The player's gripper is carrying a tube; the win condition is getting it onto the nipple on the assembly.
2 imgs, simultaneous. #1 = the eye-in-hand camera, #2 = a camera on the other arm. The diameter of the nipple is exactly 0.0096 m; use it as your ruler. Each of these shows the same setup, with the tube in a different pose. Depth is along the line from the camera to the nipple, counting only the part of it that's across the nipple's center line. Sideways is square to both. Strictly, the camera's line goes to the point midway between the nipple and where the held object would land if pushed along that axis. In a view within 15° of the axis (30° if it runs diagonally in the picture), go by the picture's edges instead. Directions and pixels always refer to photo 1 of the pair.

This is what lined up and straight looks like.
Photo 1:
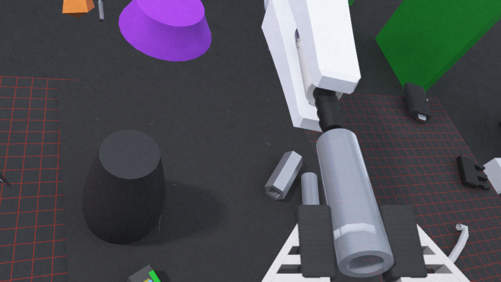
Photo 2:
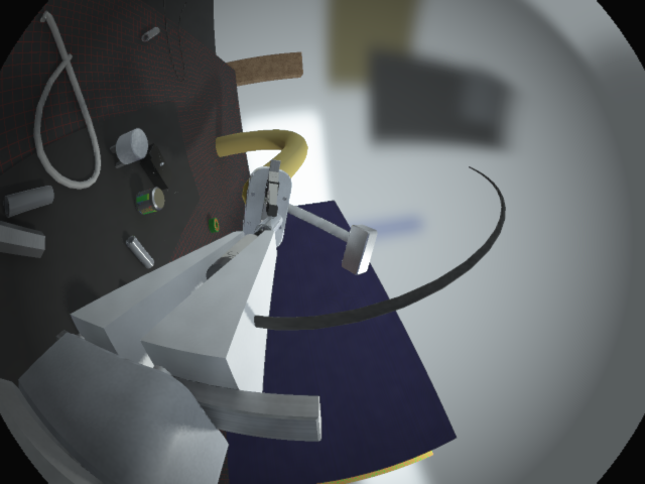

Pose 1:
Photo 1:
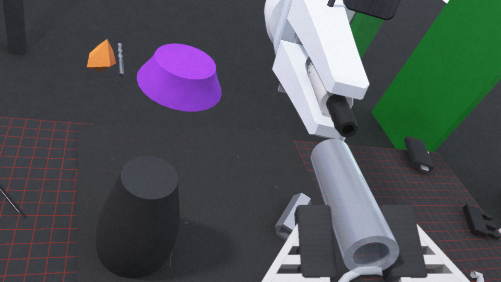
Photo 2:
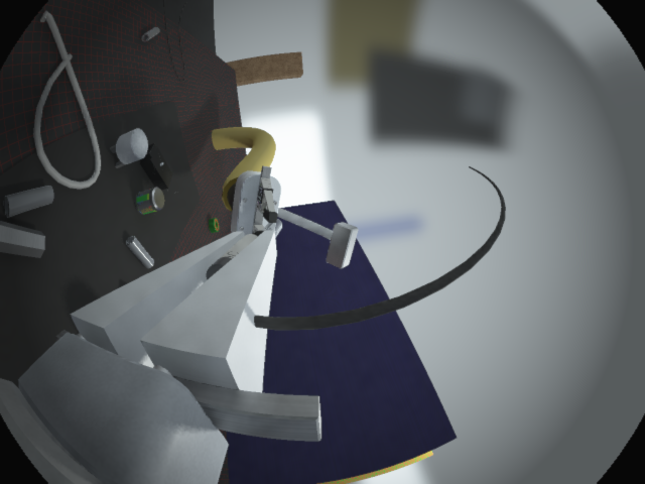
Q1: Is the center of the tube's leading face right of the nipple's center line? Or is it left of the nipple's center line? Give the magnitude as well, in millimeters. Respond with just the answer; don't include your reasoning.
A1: Left, 9.9 mm
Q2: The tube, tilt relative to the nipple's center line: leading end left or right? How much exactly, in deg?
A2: Left, 2°
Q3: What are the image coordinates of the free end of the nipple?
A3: (348, 129)
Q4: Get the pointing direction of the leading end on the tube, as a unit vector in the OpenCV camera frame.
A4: [-0.05, -0.53, 0.85]

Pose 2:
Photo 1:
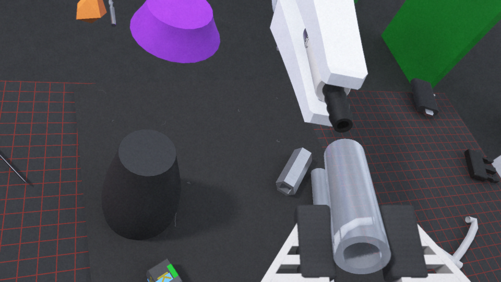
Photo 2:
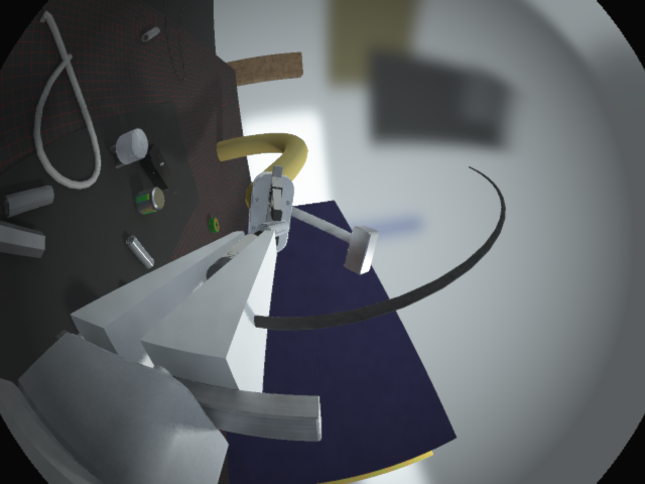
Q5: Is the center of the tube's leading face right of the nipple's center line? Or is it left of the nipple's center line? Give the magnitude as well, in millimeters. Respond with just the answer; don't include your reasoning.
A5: Left, 2.5 mm
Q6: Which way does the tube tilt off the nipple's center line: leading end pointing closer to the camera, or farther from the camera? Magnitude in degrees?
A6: Farther, 13°
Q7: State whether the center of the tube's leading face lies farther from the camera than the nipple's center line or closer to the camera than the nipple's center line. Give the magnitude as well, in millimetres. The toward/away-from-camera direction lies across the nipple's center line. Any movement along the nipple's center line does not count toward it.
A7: Farther, 1.0 mm
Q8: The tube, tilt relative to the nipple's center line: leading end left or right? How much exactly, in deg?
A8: Right, 2°
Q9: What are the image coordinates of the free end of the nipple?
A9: (343, 125)
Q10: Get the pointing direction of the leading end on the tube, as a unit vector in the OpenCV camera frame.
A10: [0.11, -0.53, 0.84]

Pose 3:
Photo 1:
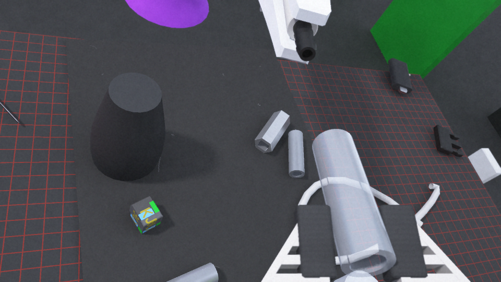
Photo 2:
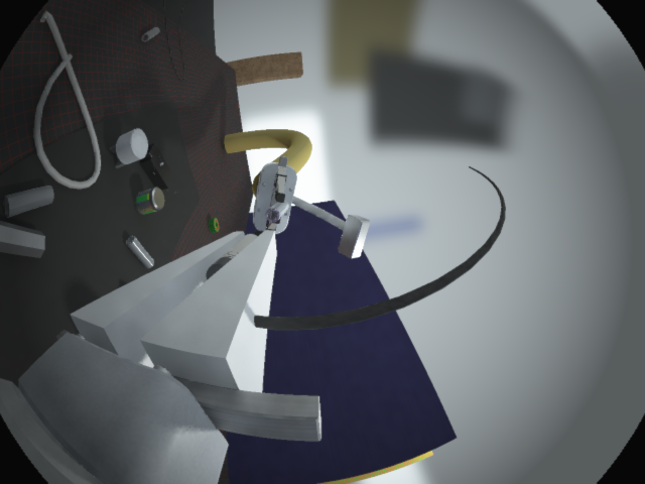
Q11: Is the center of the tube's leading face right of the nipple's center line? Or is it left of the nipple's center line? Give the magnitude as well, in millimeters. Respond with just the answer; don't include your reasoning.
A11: Right, 2.5 mm
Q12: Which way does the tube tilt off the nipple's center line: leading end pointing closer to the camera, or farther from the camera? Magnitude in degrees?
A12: Farther, 1°
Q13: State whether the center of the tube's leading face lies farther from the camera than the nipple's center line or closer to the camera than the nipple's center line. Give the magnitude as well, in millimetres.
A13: Farther, 4.8 mm
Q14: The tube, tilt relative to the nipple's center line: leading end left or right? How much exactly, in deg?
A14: Left, 3°
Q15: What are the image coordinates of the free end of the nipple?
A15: (307, 54)
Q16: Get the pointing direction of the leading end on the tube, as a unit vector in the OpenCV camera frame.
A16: [-0.04, -0.68, 0.73]

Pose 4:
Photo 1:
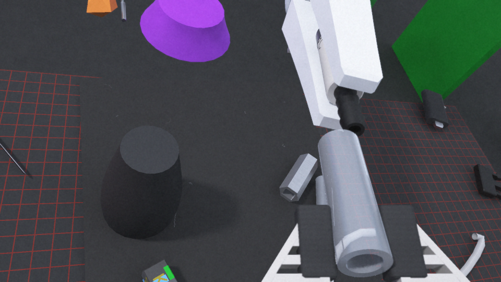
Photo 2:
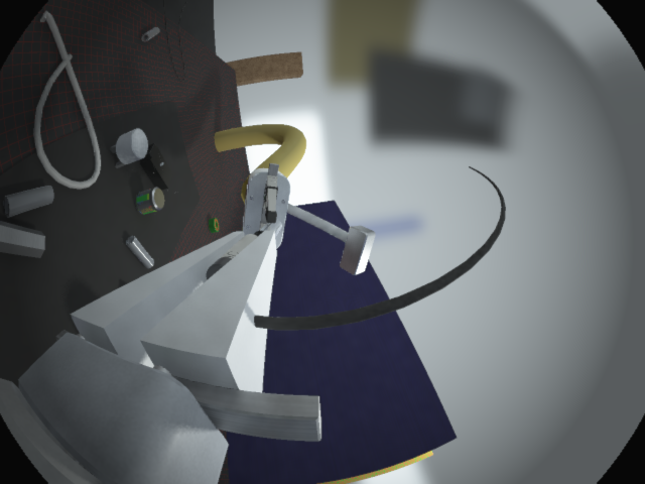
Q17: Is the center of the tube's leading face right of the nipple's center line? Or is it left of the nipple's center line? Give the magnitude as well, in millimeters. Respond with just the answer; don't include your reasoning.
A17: Left, 6.8 mm
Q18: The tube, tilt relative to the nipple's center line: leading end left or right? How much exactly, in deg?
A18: Left, 1°
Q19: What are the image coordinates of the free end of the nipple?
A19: (354, 130)
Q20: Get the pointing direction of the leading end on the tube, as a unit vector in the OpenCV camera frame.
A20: [0.02, -0.67, 0.74]

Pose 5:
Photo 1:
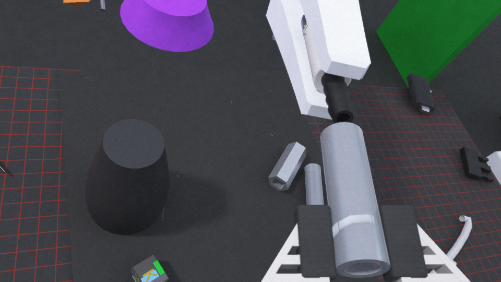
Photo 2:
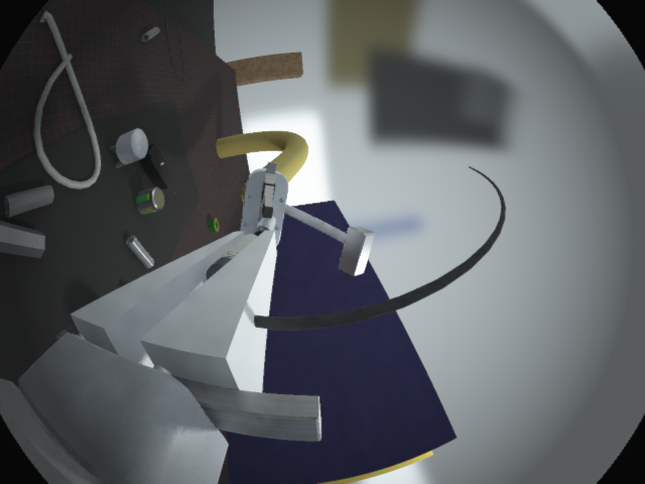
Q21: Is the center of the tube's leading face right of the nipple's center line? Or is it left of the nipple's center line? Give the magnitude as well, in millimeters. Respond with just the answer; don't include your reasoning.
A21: Left, 2.2 mm
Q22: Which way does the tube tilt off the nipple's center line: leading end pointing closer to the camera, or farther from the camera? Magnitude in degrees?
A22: Closer, 7°
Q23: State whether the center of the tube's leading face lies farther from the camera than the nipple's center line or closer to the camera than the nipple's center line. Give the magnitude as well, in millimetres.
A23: Farther, 0.1 mm
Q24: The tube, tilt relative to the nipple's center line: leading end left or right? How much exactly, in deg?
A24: Right, 4°
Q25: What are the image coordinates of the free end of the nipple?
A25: (343, 118)
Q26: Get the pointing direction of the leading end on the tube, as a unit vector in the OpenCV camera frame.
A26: [0.03, -0.79, 0.62]
